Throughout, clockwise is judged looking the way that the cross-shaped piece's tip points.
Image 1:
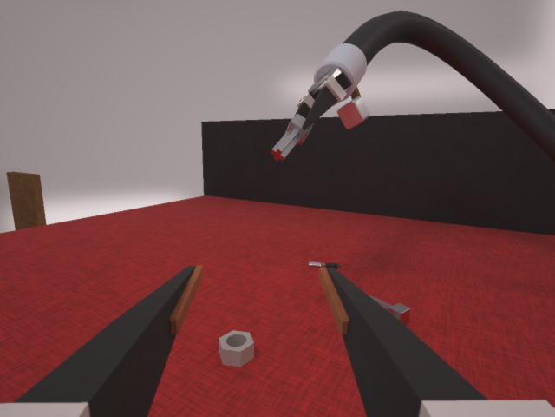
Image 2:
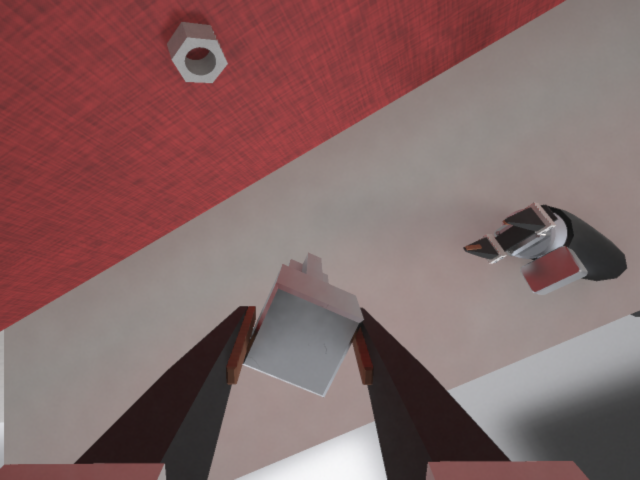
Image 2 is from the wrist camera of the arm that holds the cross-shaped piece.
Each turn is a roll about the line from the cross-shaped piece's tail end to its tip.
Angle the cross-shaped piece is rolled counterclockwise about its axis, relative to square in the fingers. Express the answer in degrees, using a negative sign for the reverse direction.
-23
